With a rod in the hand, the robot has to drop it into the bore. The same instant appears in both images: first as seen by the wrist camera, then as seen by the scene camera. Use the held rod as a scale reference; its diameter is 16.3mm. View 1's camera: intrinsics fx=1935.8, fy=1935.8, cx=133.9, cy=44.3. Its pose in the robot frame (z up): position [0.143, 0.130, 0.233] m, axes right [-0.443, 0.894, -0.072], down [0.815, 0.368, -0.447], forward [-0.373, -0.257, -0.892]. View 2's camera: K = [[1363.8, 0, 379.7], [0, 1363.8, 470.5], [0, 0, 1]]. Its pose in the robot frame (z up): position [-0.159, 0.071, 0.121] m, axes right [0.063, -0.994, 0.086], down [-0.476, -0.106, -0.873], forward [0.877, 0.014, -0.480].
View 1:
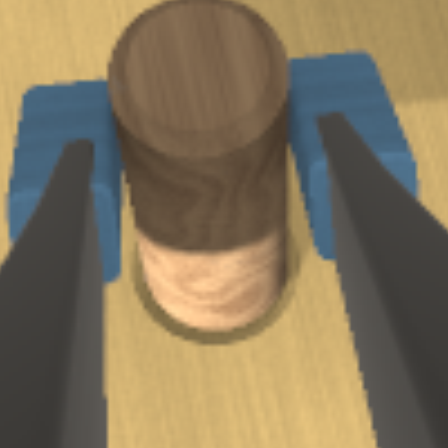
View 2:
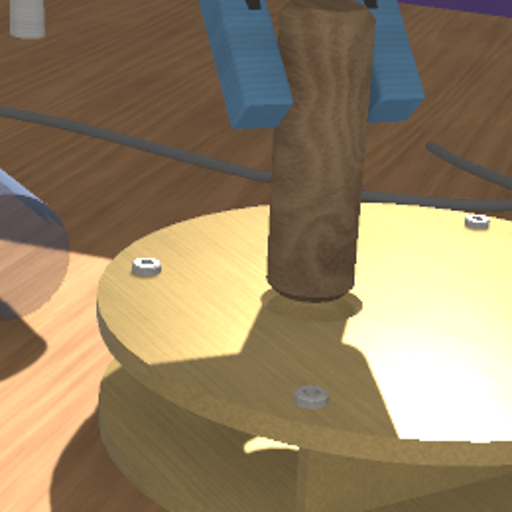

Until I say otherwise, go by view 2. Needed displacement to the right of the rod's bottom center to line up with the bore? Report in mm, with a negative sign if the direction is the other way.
0.5
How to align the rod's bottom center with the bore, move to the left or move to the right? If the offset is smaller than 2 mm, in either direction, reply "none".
none
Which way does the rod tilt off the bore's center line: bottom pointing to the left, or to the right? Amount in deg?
0°
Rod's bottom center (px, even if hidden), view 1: (216, 265)
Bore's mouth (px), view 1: (215, 264)
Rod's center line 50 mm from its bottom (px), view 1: (197, 71)
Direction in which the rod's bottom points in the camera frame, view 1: [0.07, 0.45, 0.89]
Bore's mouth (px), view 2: (311, 302)
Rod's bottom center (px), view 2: (309, 289)
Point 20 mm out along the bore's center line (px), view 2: (318, 197)
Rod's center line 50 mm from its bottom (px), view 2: (328, 11)
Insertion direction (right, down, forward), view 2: [-0.09, 0.87, 0.48]
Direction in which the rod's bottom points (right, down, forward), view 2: [-0.09, 0.87, 0.48]
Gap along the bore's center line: 2.1 mm
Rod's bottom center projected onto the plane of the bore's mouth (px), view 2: (309, 300)
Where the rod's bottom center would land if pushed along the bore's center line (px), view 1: (217, 271)
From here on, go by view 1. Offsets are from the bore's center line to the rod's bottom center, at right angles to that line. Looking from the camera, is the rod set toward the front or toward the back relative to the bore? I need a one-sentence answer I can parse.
It is set toward the front.
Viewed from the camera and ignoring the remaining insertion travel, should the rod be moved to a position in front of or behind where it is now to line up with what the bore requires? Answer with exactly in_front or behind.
behind
